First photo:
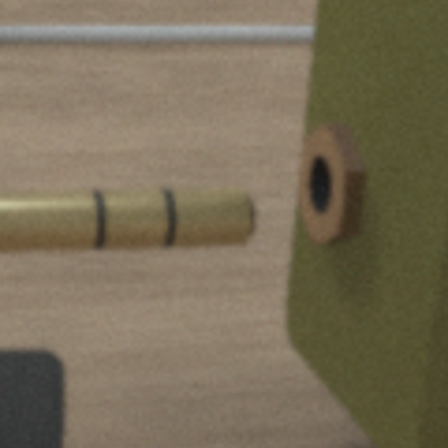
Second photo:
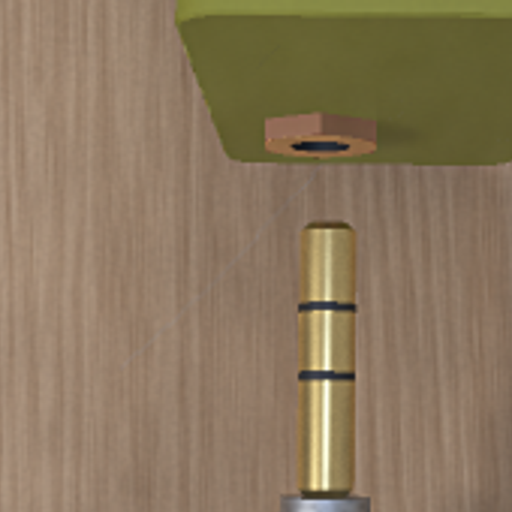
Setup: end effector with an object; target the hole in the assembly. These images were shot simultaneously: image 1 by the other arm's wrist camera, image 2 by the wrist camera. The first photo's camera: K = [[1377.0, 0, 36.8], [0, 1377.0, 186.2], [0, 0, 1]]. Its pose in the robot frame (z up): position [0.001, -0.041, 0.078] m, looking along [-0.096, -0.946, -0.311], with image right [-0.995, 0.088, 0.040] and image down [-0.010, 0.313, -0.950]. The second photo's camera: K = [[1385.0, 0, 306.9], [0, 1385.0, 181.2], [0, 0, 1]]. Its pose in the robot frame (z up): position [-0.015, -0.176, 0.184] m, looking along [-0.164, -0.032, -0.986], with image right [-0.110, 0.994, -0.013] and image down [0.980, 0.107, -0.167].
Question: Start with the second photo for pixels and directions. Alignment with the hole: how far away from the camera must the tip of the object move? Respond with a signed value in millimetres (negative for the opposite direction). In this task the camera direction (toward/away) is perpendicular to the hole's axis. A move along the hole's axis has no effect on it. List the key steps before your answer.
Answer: The second photo: tip at (328, 223), hole at (320, 146)
The first photo: tip at (248, 216), hole at (320, 184)
Let g be the gap along the axis, d the offset away from the second photo's camera, and s the offset to the right in the second photo
s ≈ 1.0 mm
In the second photo it looks 8.7 mm out along the axis: 0.98 g + 0.19 d = 8.7
In the first photo it looks 3.3 mm across the axis (down is positive): 0.95 d + 0.32 s = 3.3
Solving: g = 8.3 mm, d = 3.1 mm
So: -3.1
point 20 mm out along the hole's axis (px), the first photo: (142, 188)
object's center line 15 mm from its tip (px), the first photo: (113, 220)
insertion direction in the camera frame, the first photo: [0.98, -0.02, 0.19]
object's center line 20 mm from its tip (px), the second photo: (326, 404)
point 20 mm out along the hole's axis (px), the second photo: (318, 327)
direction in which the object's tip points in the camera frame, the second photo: [0.01, -0.99, 0.17]
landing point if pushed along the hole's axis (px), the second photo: (329, 151)
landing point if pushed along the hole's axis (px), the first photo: (320, 214)
